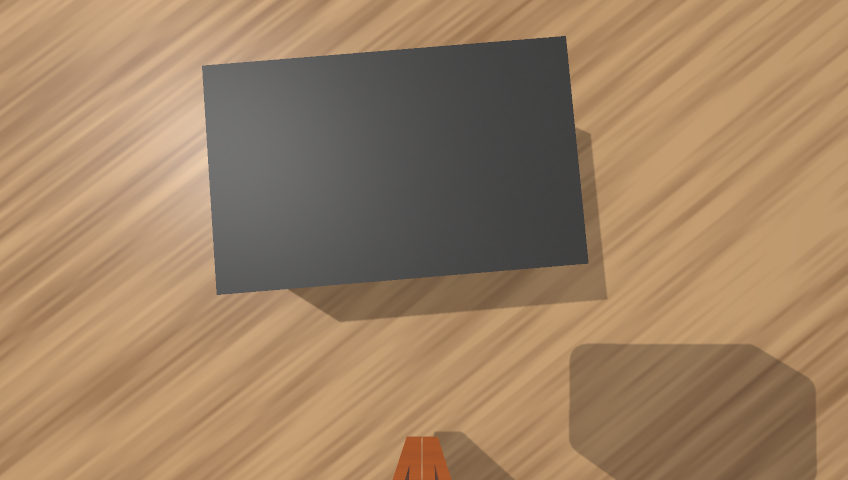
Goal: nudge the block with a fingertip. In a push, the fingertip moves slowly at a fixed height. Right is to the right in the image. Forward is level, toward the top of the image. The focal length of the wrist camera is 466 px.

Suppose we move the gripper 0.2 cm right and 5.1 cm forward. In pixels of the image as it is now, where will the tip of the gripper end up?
(432, 197)

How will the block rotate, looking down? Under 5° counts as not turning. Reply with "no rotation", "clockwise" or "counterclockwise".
counterclockwise

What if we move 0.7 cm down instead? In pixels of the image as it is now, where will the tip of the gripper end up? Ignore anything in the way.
(422, 431)
